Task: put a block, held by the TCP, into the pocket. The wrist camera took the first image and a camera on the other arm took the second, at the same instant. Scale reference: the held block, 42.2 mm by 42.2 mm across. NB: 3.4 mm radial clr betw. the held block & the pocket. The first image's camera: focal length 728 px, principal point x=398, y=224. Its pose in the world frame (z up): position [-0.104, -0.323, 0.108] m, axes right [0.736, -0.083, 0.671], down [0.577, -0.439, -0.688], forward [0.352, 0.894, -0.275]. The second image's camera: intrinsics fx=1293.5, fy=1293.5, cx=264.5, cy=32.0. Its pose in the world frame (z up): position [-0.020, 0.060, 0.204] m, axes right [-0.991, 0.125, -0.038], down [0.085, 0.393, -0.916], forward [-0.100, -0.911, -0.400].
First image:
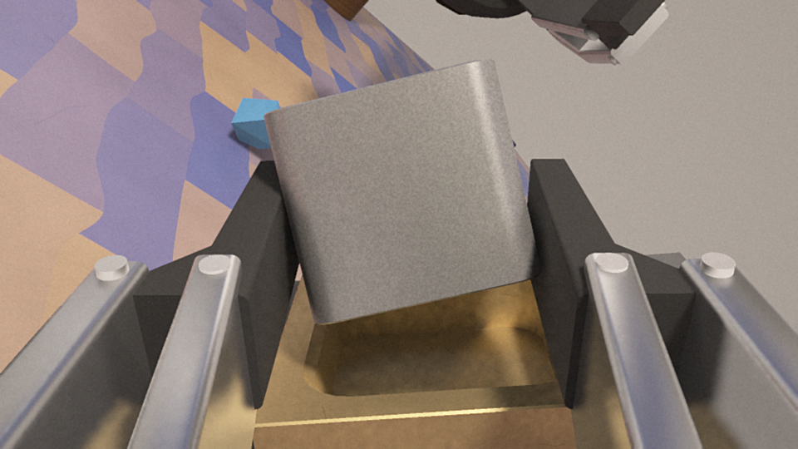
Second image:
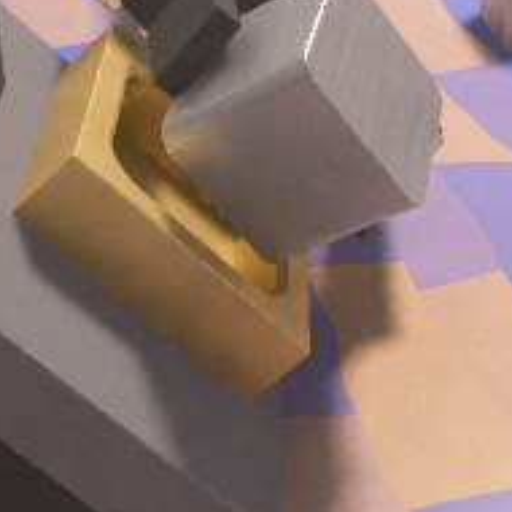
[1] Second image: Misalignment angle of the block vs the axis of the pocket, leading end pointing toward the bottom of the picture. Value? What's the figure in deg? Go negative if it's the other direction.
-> -14

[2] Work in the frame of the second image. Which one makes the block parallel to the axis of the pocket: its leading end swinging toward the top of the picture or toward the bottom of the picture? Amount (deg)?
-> Down, 14 degrees

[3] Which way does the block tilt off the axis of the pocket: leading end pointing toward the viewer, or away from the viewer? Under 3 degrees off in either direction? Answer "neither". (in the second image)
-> Away

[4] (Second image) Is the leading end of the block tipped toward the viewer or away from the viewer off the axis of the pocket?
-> Away

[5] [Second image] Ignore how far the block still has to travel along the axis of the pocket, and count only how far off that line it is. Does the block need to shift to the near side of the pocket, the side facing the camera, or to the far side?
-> near

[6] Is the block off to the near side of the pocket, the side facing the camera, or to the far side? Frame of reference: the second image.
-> far
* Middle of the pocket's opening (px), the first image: x=437, y=318
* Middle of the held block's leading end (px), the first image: x=428, y=283
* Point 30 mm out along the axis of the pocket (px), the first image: x=427, y=183
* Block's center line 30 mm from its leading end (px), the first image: x=395, y=138
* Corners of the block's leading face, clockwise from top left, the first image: x=343, y=288, x=521, y=248, x=545, y=277, x=309, y=329
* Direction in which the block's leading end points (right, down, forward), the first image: [0.23, 0.97, 0.06]
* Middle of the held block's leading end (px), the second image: x=239, y=146
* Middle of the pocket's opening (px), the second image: x=205, y=174
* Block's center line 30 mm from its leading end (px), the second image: x=346, y=96
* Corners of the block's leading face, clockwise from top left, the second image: x=207, y=26, x=312, y=153, x=274, y=275, x=153, y=137
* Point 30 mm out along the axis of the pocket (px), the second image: x=301, y=90
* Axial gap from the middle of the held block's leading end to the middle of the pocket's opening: 9.6 mm
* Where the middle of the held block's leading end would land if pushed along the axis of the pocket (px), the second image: x=210, y=172
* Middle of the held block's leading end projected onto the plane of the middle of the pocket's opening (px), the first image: x=432, y=325
